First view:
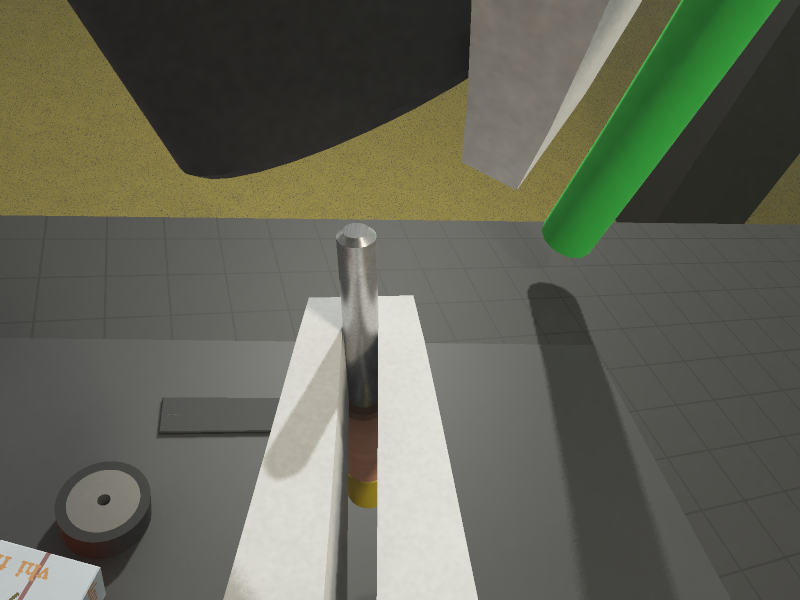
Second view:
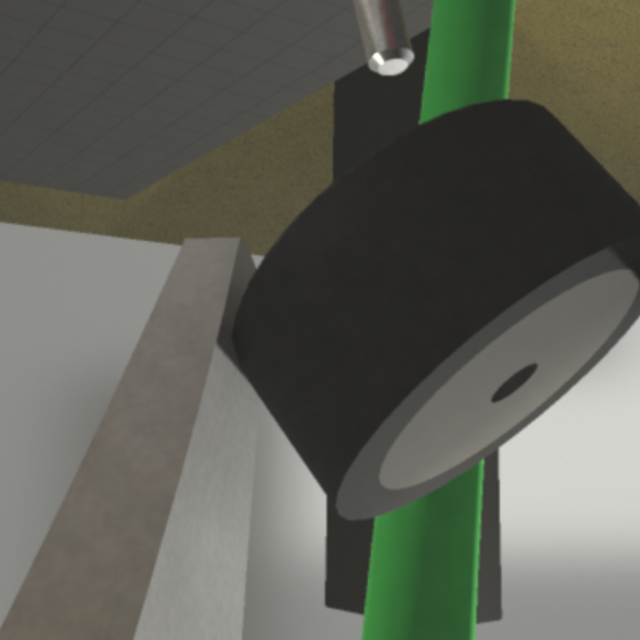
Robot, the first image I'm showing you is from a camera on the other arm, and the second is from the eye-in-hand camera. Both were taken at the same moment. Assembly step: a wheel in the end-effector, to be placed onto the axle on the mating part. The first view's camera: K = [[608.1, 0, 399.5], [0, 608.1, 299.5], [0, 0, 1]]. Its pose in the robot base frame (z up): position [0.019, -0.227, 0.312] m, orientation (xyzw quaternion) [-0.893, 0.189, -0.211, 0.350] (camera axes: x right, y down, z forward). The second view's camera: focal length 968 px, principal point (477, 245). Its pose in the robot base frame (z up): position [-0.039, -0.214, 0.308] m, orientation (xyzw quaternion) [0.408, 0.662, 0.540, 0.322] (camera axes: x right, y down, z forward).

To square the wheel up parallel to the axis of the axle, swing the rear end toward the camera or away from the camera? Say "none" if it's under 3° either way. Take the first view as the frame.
Toward

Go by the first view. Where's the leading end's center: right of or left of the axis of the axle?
Right

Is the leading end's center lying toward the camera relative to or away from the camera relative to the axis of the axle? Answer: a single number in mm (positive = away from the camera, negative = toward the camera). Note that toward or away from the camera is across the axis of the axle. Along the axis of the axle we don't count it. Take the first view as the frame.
-3.3

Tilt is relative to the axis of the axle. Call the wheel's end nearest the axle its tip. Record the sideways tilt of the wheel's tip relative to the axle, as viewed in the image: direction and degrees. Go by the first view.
Right, 23°
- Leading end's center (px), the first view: (364, 72)
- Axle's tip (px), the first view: (355, 230)
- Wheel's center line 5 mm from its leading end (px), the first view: (342, 23)
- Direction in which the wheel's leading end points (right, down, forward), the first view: [0.40, 0.76, 0.51]
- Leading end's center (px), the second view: (403, 246)
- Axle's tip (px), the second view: (392, 67)
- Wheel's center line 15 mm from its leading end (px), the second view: (490, 353)
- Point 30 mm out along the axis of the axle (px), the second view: (454, 319)
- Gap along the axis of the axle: 21.5 mm
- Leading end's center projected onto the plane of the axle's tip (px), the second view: (361, 66)
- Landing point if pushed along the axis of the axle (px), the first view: (370, 245)
